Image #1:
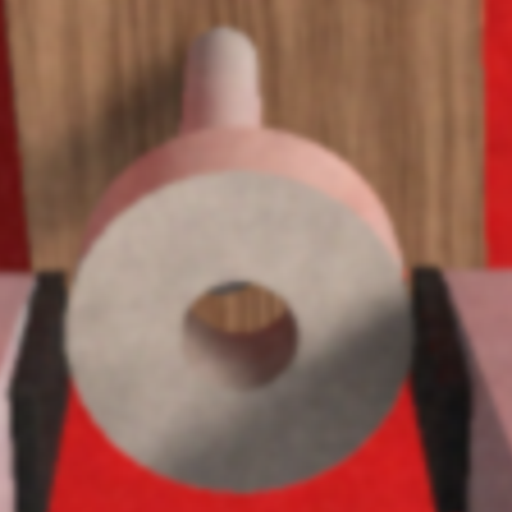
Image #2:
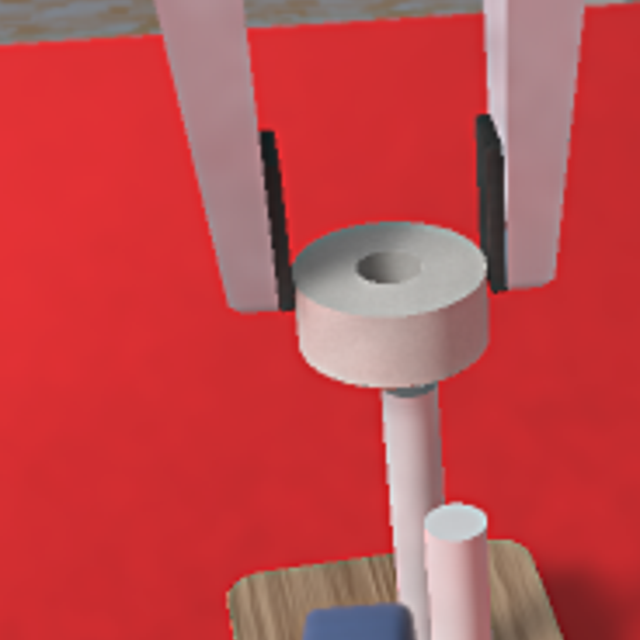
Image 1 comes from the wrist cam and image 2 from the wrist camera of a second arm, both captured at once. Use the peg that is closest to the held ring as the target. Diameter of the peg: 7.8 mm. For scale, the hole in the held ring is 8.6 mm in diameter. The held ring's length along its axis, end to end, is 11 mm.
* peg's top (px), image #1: [219, 250]
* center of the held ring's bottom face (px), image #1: [238, 281]
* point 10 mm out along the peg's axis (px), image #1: [219, 297]
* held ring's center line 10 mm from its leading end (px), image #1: [239, 333]
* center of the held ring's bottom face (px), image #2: [394, 338]
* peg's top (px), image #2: [408, 382]
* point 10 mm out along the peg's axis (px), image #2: [404, 317]
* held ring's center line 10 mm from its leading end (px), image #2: [389, 272]
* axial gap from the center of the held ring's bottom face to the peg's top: 7.0 mm
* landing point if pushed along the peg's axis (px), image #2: [397, 383]
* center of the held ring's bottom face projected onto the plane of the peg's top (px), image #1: [238, 248]
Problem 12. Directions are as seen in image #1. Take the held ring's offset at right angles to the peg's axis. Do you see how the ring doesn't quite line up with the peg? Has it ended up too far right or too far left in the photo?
It's ended up too far right.
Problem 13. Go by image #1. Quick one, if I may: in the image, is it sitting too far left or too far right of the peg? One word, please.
right
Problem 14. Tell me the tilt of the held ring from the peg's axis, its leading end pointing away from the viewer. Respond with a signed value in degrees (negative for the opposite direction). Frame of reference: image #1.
0
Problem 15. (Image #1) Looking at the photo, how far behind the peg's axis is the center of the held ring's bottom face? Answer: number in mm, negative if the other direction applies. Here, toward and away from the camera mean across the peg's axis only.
-0.1
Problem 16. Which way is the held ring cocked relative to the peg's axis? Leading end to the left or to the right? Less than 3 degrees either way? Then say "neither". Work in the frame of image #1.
neither
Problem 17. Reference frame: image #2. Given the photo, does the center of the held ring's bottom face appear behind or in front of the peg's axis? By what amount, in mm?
in front, 0.2 mm
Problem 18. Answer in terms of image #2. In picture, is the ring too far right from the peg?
No
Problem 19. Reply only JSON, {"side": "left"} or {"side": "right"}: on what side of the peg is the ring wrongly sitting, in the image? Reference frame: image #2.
{"side": "left"}
